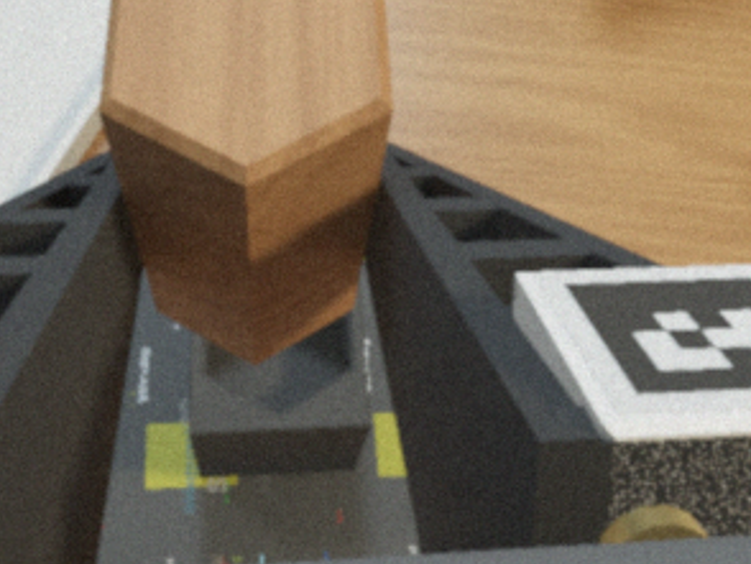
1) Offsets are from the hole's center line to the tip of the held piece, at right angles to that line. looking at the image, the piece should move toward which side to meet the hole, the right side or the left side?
the right side
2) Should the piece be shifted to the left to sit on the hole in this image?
No
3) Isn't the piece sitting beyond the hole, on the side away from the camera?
No
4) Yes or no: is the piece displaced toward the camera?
Yes
